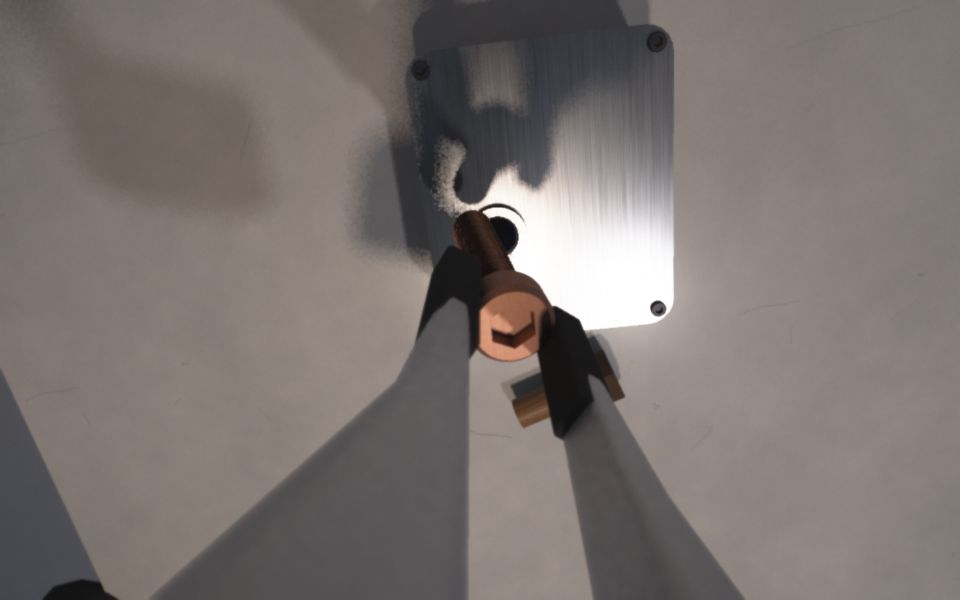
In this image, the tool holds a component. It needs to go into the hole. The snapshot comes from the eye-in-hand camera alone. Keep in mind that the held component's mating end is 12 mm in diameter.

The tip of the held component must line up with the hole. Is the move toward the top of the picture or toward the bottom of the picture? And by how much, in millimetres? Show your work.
Leading end at (471, 227), hole at (497, 237)
Gap along the axis ≈ 20.7 mm
Pushed straight in, it lands at (472, 213)
Its miss has a component of 24.1 px toward the top of the picture
Scale that way ≈ 2.89 px/mm
Offset = 24.1 / 2.89 = 8.3 mm
=> down, 8.3 mm

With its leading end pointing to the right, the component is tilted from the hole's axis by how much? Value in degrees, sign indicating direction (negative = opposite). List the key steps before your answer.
Leading end at (471, 227)
50 mm back along its center line: (501, 299)
If it were straight, that would be at (470, 281)
The difference has a component of 31.8 px to the right
At about 4.42 px/mm, that's 31.8 / 4.42 = 7.2 mm
Its rear end leans asin(7.2 / 50) = 8° that way, so its leading end points to the left
=> -8

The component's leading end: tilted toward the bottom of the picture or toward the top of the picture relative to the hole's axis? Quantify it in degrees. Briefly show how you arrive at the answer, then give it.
Leading end at (471, 227)
50 mm back along its center line: (501, 299)
If it were straight, that would be at (470, 281)
The difference has a component of 19.8 px toward the bottom of the picture
At about 4.16 px/mm, that's 19.8 / 4.16 = 4.8 mm
Its rear end leans asin(4.8 / 50) = 6° that way, so its leading end points toward the top of the picture
=> up, 6°
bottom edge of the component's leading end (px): (471, 245)
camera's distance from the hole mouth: 20.2 cm
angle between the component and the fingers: 10°
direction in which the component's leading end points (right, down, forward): [-0.15, -0.44, 0.89]
